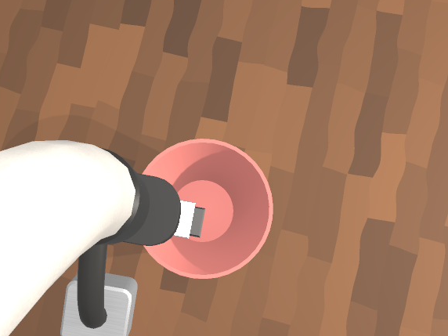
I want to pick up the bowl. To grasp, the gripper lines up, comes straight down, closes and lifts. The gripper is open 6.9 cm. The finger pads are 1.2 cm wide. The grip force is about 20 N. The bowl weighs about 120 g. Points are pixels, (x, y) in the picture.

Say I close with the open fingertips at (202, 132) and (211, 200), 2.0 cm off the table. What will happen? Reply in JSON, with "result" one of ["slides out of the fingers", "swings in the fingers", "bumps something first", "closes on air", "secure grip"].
{"result": "swings in the fingers"}
